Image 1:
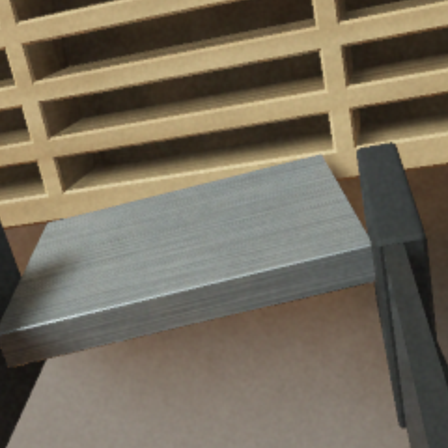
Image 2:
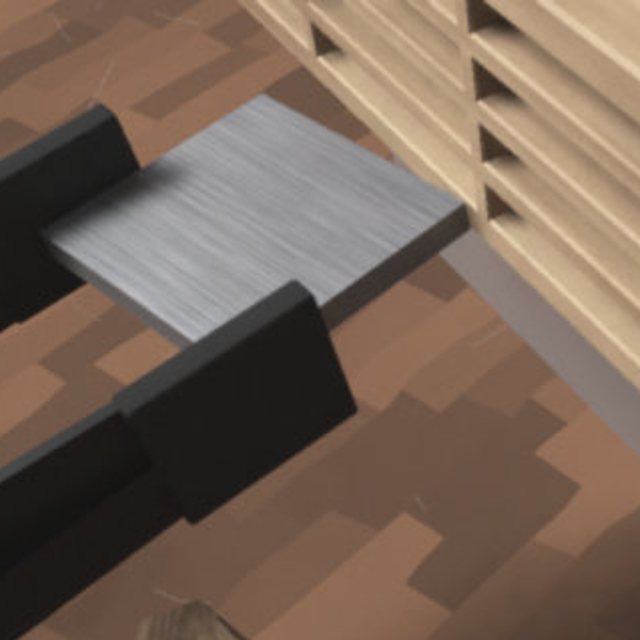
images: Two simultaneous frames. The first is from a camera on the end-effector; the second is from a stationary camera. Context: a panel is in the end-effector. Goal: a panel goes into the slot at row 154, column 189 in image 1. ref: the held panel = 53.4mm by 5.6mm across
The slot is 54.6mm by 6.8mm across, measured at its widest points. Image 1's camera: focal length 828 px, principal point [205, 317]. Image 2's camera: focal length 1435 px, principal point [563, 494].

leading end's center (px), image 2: [362, 157]
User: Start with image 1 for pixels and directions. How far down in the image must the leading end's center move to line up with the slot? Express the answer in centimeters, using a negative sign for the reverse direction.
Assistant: -0.77
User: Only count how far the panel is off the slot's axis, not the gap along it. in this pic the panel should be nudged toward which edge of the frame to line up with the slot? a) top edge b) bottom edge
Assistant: a
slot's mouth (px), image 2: [389, 110]
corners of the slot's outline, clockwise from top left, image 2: [311, 23], [471, 172], [475, 207], [317, 57]
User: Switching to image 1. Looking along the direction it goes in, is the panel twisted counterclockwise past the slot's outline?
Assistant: Yes.
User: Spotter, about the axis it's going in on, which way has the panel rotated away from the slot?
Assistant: Counterclockwise
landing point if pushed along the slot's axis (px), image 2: [391, 145]
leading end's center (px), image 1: [186, 202]
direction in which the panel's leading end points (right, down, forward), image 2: [0.69, -0.60, 0.42]
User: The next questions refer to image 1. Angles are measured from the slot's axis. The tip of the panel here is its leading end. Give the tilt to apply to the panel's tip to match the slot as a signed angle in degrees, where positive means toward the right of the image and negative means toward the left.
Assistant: +13°
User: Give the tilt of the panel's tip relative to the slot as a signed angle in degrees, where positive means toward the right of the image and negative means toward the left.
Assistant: -13°
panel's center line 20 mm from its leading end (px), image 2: [272, 217]
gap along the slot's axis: 0.59 cm
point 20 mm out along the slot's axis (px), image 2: [283, 153]
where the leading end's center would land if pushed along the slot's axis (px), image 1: [192, 193]
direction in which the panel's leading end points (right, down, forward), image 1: [-0.02, -0.43, 0.90]
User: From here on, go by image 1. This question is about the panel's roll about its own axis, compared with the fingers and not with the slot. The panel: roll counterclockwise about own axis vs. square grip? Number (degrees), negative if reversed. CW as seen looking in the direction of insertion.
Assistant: 2
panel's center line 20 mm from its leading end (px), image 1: [185, 238]
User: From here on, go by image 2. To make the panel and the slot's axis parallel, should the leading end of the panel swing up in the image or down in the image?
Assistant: down
